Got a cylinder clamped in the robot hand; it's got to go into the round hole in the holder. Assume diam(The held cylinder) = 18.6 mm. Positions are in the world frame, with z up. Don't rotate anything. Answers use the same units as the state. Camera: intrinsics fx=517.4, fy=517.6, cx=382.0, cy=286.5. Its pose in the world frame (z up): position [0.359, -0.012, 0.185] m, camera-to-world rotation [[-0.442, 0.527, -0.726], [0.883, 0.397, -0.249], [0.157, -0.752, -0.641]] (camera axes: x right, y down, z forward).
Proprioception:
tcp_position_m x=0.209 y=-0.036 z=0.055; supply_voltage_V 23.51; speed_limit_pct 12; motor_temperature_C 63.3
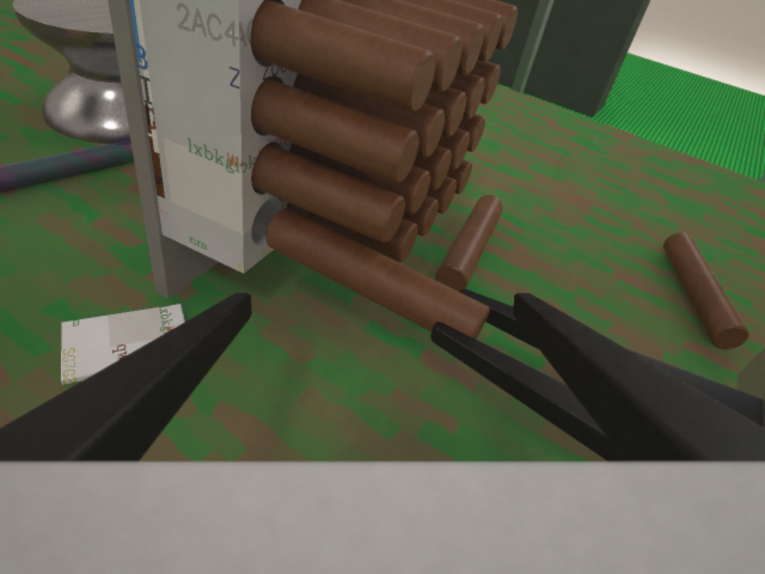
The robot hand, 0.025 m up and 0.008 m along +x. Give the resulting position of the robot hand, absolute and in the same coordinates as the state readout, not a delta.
x=0.217 y=-0.036 z=0.080
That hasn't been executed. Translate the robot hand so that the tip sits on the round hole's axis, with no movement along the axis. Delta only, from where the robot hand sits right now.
x=0.000 y=0.000 z=0.000
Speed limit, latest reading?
12%
